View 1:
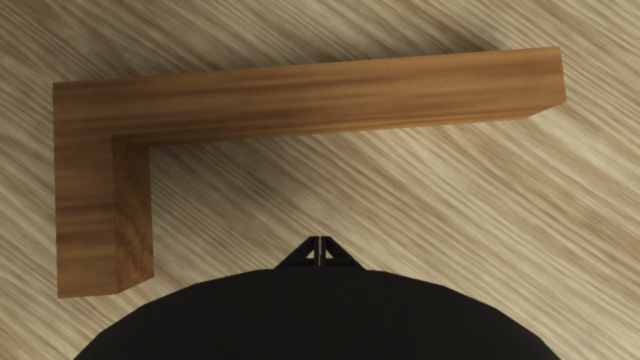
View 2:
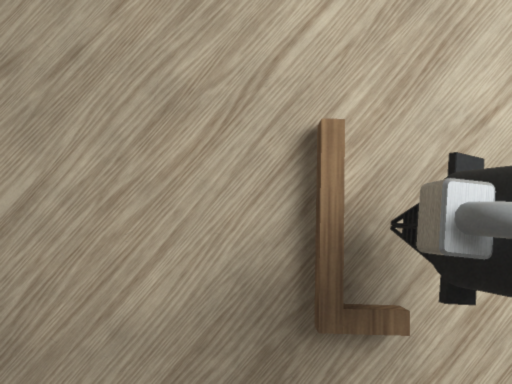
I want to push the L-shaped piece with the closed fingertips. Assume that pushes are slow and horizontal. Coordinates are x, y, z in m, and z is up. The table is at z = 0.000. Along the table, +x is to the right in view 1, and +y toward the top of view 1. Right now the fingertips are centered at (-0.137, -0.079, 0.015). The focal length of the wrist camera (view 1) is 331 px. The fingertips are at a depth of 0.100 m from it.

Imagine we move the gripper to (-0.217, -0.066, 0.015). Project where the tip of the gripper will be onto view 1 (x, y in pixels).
(57, 199)

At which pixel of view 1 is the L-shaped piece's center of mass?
(263, 128)

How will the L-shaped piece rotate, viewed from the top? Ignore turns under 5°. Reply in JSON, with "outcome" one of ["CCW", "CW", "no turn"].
{"outcome": "CW"}
